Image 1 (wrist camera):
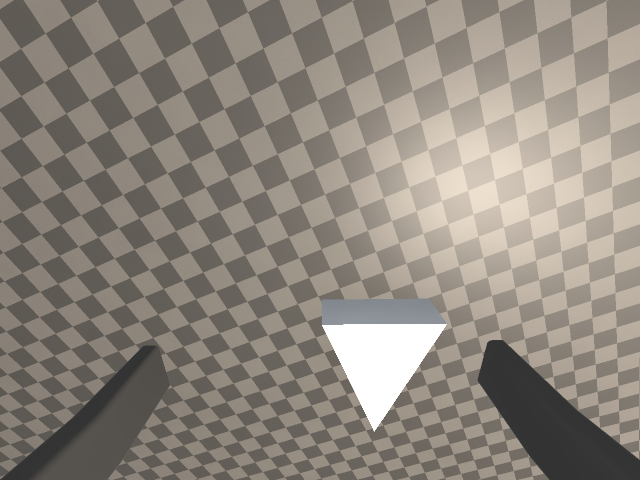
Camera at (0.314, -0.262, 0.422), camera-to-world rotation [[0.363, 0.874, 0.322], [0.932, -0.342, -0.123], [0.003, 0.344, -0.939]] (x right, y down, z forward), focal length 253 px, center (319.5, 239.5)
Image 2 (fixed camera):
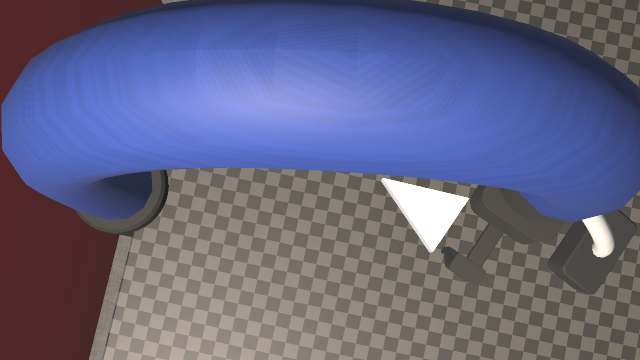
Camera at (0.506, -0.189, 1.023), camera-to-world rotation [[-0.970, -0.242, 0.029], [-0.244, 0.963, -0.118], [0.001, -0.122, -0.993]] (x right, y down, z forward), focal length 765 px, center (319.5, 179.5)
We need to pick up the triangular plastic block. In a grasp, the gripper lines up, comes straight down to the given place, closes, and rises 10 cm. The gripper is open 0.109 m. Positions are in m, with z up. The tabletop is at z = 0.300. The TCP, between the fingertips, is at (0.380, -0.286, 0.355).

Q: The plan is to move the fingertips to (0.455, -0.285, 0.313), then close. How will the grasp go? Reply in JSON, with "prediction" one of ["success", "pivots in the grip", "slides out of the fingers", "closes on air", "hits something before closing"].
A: {"prediction": "success"}

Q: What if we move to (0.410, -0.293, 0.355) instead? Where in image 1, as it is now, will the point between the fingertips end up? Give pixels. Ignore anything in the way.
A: (336, 425)

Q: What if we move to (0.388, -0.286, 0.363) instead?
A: (332, 400)
